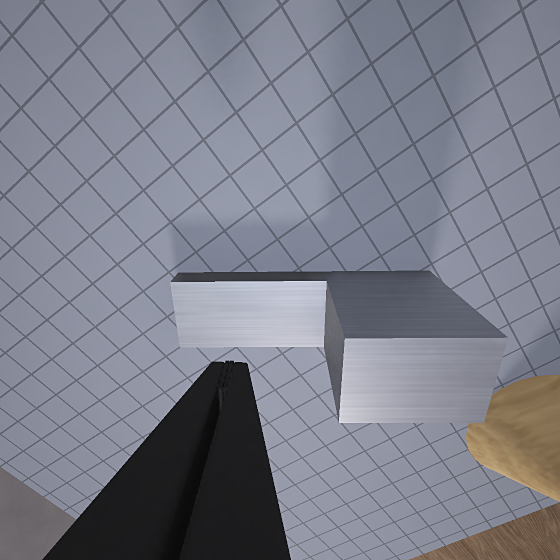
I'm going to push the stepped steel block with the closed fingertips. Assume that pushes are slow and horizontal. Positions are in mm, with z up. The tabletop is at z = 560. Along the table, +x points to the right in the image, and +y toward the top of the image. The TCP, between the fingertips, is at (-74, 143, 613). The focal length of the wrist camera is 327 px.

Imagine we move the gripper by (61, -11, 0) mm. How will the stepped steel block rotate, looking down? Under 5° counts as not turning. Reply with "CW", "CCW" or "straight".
CCW

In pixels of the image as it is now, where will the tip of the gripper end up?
(388, 402)

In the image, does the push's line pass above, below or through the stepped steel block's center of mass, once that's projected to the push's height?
Below it

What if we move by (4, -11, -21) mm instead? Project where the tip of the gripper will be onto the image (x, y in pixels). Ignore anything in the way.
(247, 367)

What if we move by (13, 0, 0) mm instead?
(264, 378)

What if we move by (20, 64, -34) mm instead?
(283, 193)

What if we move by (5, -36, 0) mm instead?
(246, 448)
